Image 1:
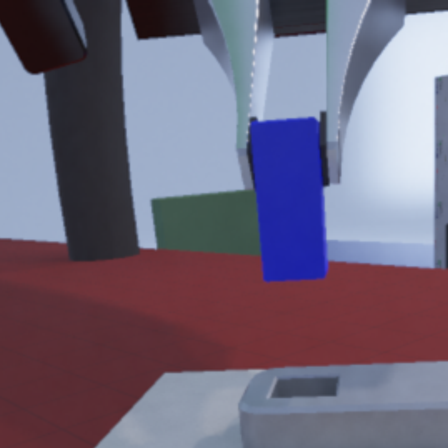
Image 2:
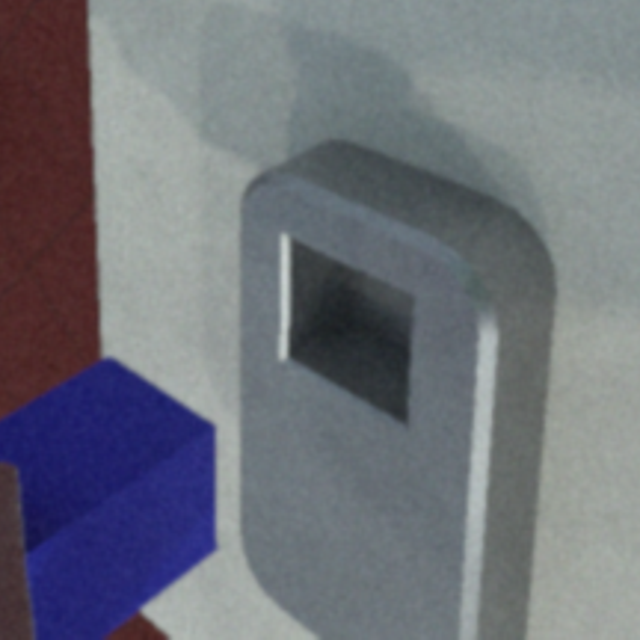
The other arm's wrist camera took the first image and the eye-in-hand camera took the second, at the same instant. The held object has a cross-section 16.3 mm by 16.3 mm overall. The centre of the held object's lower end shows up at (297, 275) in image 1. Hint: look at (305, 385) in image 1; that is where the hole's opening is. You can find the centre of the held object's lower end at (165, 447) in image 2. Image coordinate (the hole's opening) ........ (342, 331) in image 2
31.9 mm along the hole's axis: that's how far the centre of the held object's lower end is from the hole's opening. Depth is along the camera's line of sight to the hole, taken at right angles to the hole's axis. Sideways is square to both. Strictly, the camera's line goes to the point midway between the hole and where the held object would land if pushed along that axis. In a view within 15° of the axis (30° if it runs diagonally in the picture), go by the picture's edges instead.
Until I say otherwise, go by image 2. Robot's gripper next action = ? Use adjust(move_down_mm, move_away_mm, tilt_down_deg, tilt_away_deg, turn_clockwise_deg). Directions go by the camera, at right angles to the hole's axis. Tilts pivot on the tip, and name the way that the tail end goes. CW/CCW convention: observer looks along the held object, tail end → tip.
adjust(0.3, -0.2, 0, 0, 0)
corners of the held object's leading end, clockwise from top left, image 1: (273, 272), (325, 270), (323, 279), (266, 282)
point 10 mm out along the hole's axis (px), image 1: (302, 352)
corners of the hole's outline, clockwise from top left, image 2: (285, 239), (409, 299), (403, 428), (284, 359)
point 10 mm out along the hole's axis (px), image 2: (292, 365)
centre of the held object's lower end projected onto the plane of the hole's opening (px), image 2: (340, 329)
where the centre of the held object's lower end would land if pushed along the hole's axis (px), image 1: (304, 385)

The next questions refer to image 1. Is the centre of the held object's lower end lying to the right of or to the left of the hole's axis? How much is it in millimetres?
left, 0.1 mm

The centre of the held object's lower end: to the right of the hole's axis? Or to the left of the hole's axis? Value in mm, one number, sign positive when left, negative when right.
0.1
